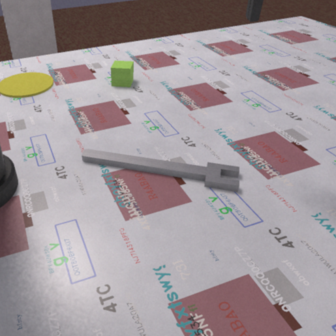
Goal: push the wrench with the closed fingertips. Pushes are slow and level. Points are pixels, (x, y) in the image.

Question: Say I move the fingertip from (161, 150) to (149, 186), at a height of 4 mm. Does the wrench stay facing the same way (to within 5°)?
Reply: No
